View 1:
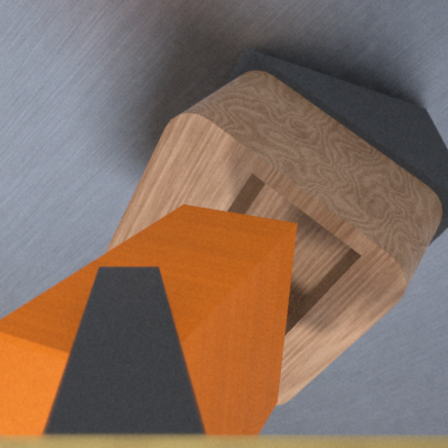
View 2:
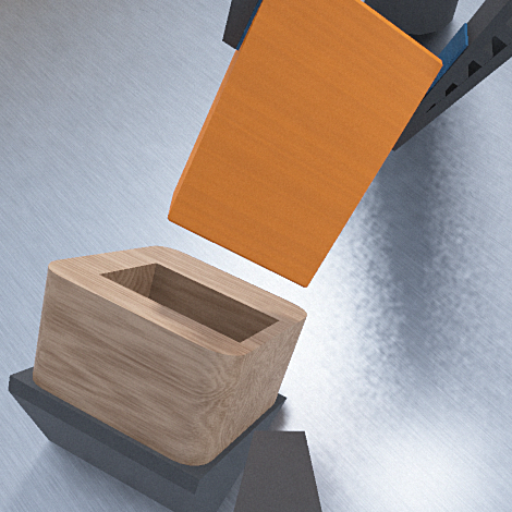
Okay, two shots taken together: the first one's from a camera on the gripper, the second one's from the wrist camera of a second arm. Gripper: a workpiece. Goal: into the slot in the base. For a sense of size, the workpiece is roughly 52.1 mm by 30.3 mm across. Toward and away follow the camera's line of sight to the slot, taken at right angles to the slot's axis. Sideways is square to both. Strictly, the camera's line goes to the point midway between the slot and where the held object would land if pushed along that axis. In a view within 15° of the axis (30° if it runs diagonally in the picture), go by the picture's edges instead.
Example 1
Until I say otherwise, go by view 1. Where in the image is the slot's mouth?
(254, 277)
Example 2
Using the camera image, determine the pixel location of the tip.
(232, 304)
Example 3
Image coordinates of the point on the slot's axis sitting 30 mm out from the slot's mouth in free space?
(209, 331)
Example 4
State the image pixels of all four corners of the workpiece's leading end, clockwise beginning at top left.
(188, 207), (294, 225), (275, 396), (182, 369)
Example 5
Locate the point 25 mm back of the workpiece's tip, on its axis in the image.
(194, 345)
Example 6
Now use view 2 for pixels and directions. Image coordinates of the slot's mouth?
(193, 298)
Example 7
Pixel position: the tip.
(237, 241)
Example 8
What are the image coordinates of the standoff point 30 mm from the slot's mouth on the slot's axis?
(214, 221)
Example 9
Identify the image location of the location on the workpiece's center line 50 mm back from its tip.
(309, 103)
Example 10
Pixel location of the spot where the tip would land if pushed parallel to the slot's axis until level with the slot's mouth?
(217, 310)
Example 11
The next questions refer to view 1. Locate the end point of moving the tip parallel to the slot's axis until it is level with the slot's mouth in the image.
(272, 256)
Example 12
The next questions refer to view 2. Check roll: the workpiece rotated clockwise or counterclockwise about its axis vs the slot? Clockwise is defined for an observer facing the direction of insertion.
counterclockwise
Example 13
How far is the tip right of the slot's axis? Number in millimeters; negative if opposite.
9.7
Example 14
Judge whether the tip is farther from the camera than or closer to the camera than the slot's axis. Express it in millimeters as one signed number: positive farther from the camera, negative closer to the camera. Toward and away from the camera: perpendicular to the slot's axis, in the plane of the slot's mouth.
-4.6
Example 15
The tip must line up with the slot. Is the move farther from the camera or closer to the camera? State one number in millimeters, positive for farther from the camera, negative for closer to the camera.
4.6
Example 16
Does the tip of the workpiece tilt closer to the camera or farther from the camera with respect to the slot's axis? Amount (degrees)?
farther, 4°
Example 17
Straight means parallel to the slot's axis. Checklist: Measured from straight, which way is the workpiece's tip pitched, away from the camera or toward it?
The tip is pitched 4° away from the camera.
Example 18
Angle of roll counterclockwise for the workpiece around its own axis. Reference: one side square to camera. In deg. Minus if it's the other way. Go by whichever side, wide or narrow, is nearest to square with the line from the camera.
10
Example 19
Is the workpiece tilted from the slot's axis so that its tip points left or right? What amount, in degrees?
left, 10°
